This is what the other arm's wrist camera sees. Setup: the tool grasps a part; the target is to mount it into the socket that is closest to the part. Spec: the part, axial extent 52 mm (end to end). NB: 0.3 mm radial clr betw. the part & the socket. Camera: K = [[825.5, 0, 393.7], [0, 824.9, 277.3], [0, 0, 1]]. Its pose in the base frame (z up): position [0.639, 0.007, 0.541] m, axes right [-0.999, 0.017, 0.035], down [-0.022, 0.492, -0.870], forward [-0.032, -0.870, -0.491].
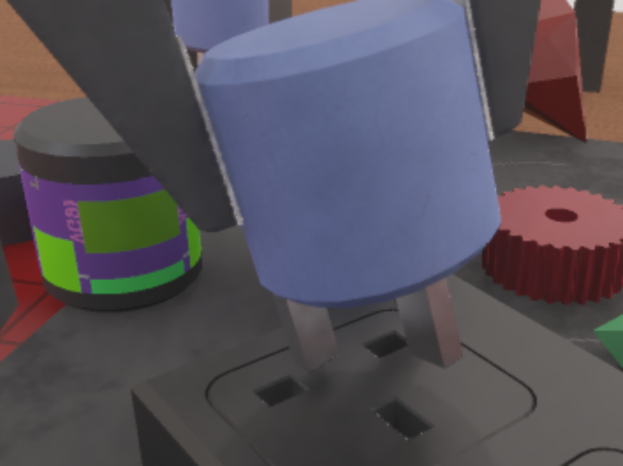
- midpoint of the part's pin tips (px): (405, 345)
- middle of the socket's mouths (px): (371, 393)
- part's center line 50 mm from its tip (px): (326, 35)
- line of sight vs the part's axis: 60 degrees
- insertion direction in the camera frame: [-0.03, 0.87, 0.49]
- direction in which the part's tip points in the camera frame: [0.22, 0.88, 0.42]
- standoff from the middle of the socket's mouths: 6.0 mm
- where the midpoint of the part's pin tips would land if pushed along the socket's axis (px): (404, 375)
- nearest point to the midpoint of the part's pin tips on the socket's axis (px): (372, 363)

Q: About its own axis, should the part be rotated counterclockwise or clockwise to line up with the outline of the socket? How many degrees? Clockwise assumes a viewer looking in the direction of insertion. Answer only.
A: clockwise, 1 degree

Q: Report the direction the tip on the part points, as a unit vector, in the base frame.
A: [-0.25, 0.07, -0.97]

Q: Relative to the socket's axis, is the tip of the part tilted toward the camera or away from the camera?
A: toward

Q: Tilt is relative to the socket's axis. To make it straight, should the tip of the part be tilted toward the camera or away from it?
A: The tip should be tilted 3° away from the camera.

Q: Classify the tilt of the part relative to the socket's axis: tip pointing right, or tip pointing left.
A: right

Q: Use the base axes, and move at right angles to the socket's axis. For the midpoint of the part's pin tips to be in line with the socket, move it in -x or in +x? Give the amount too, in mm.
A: +x, 5.3 mm

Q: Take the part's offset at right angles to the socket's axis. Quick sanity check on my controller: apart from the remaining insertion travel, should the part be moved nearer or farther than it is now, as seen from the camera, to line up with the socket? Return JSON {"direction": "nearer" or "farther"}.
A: {"direction": "nearer"}

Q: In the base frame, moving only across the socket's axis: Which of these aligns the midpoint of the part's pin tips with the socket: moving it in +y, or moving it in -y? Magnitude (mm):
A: +y, 5.1 mm

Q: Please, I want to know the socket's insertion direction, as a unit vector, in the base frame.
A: [0.00, 0.00, -1.00]
